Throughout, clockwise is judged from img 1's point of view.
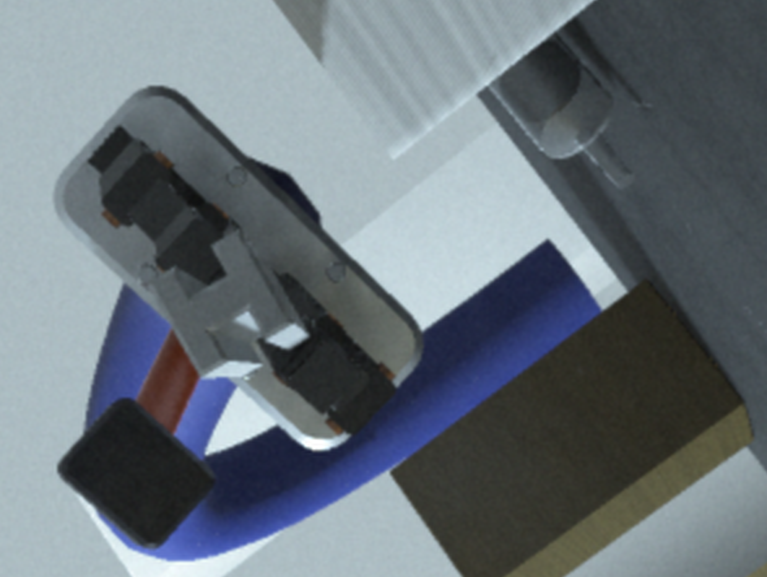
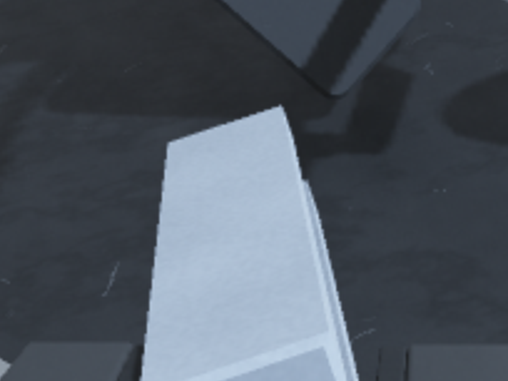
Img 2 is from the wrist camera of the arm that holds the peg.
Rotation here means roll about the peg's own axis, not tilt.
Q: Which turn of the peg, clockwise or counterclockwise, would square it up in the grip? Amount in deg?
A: counterclockwise, 17 deg
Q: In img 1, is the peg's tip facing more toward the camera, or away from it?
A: toward
